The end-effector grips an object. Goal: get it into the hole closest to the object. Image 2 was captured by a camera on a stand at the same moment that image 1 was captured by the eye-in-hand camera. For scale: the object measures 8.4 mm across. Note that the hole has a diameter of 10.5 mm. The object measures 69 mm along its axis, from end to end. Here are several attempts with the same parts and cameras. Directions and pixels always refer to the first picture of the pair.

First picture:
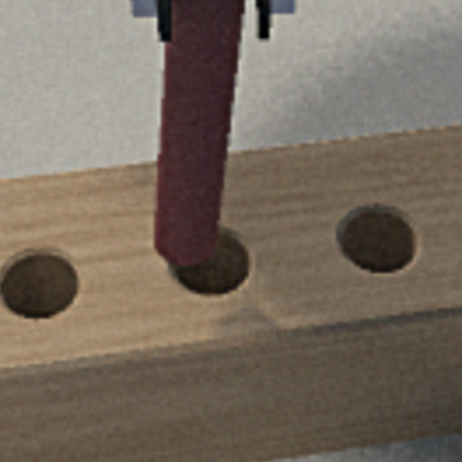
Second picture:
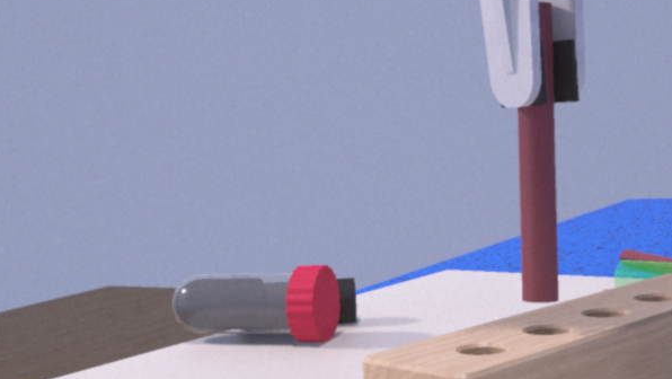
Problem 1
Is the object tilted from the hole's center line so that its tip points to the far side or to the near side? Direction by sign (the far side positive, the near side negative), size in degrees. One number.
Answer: 0
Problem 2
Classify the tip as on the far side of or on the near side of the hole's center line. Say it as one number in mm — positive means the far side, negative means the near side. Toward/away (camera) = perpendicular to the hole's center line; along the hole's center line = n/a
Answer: -2.1
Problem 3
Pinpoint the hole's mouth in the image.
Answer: (211, 260)
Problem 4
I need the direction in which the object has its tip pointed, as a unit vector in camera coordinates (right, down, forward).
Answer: [-0.08, 0.67, 0.74]

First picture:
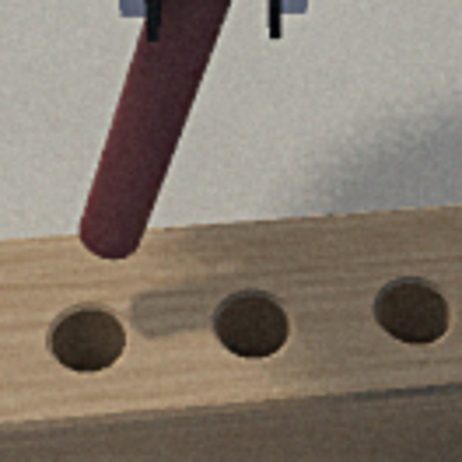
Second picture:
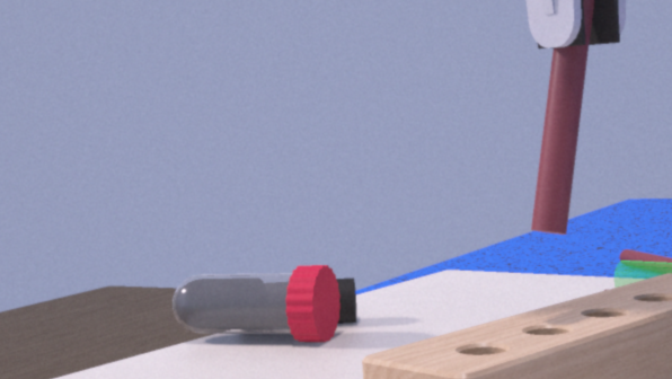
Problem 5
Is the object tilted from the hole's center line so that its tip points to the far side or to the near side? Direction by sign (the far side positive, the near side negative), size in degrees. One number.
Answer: 3
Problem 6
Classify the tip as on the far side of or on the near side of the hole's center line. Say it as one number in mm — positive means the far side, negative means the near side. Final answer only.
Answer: 0.9
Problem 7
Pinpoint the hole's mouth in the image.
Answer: (88, 337)
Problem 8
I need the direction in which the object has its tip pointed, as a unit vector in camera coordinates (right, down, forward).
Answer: [-0.26, 0.65, 0.72]

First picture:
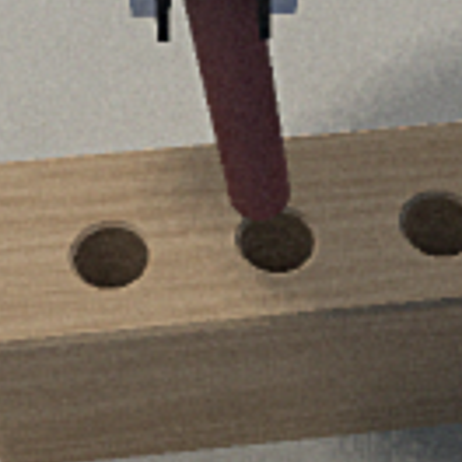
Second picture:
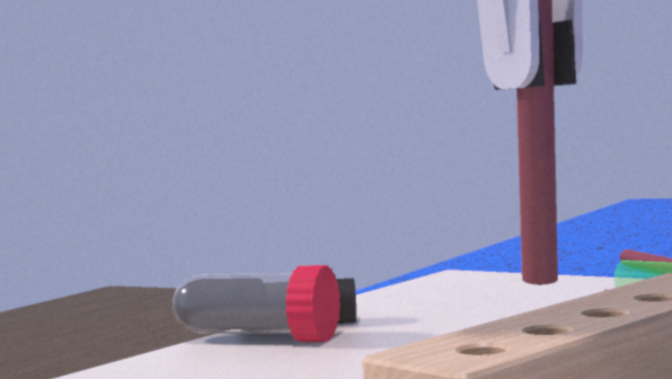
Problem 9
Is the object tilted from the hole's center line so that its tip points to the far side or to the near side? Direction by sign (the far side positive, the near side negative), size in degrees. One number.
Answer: 9
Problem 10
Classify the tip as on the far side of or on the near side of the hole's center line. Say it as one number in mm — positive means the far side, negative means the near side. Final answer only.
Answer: -1.3
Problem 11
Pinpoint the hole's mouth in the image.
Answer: (277, 239)
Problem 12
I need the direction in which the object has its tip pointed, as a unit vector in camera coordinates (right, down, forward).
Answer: [0.11, 0.54, 0.83]

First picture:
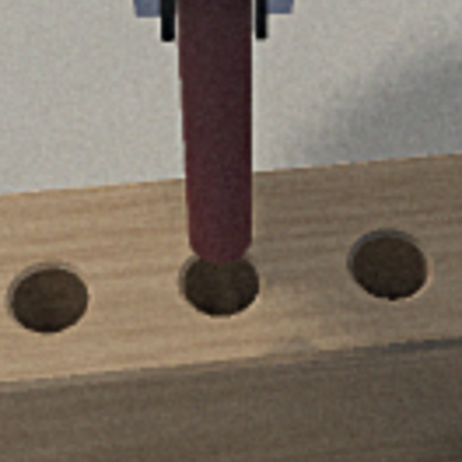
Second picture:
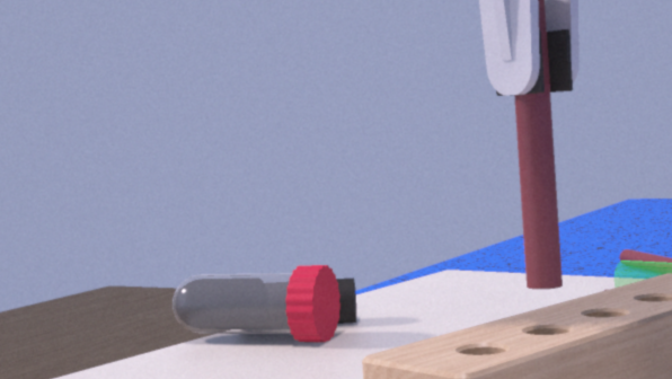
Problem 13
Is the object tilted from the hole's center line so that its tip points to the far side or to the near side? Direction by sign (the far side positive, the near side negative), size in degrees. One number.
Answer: 0
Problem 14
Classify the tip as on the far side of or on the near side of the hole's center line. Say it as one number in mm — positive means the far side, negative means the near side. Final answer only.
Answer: 0.0
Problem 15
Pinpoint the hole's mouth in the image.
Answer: (221, 281)
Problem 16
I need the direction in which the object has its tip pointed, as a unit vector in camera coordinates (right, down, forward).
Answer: [0.01, 0.66, 0.75]

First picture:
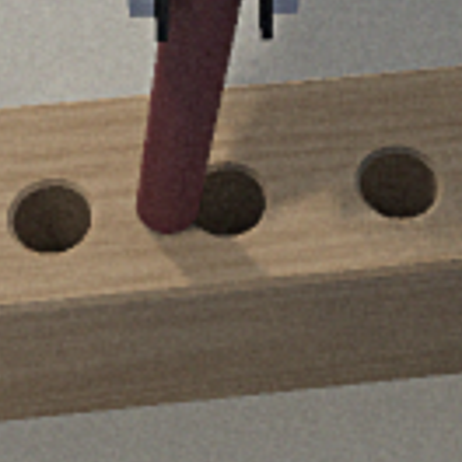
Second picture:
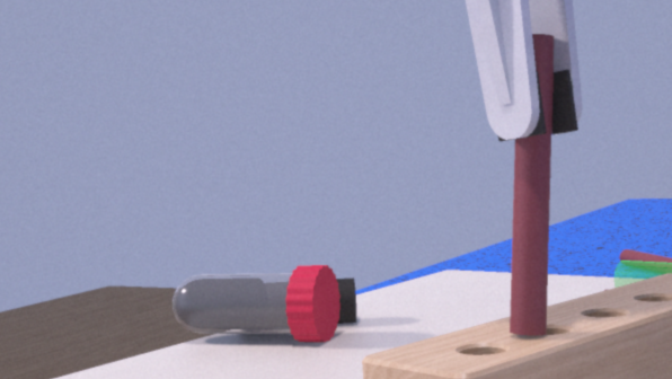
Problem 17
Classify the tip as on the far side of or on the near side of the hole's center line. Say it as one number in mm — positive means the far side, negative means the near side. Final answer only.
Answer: -1.0
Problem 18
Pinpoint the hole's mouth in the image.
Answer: (226, 199)
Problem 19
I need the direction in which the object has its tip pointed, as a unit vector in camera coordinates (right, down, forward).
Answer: [-0.12, 0.58, 0.80]
